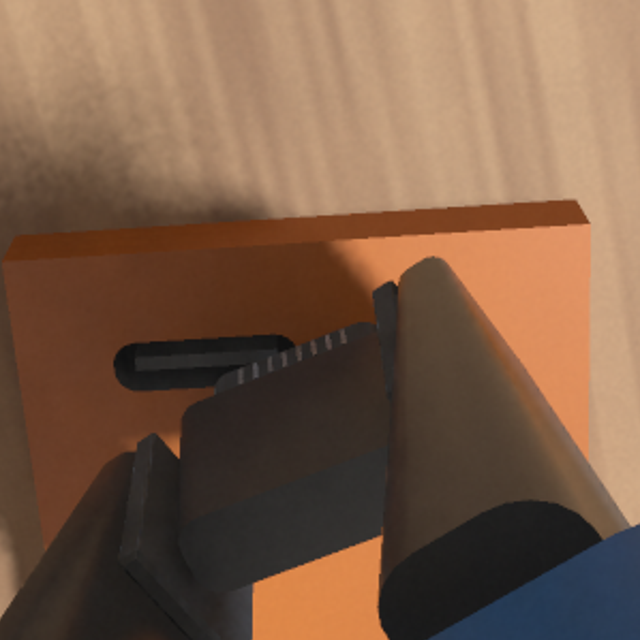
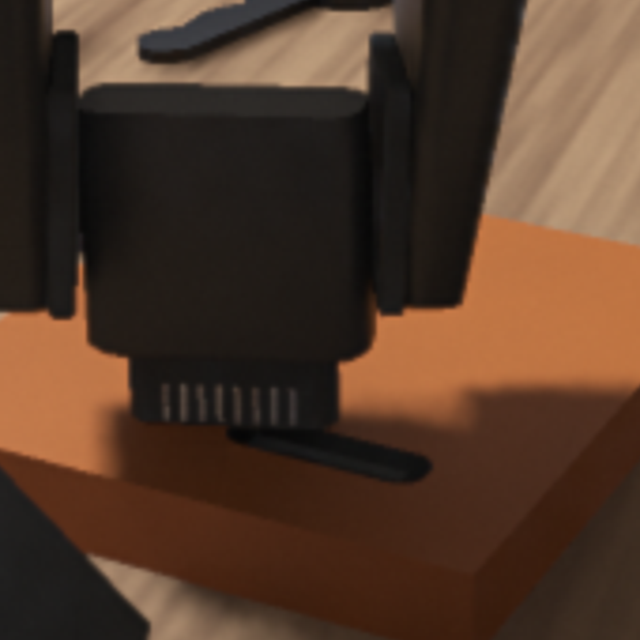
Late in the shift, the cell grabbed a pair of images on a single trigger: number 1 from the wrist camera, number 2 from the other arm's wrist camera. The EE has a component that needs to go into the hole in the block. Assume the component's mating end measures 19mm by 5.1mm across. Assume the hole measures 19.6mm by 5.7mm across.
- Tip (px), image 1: [299, 367]
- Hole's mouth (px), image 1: [206, 363]
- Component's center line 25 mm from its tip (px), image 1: [315, 487]
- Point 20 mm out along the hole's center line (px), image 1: [195, 450]
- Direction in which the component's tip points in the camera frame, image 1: [-0.04, -0.40, 0.92]
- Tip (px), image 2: [235, 415]
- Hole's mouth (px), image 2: [328, 449]
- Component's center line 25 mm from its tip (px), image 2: [223, 152]
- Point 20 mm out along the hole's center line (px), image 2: [327, 240]
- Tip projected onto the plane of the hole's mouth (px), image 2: [235, 420]
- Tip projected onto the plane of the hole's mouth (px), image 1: [299, 365]
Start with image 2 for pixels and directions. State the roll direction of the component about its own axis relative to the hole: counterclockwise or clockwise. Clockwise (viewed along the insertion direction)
Counterclockwise
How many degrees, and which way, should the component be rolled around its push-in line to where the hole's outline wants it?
18° clockwise.
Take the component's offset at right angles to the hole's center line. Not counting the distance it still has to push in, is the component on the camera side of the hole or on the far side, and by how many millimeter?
On the far side, 6 mm.
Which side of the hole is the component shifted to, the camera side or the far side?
The far side, 6 mm.
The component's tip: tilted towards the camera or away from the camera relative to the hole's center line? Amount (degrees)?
Towards, 3°
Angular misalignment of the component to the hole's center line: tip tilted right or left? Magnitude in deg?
Right, 1°
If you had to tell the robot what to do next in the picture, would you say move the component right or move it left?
I'd say move it right.
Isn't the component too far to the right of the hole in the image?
No
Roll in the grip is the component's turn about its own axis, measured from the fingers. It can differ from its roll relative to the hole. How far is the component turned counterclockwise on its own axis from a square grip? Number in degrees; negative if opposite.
-14
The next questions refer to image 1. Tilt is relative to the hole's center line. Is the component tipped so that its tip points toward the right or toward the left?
Its tip points toward the left.
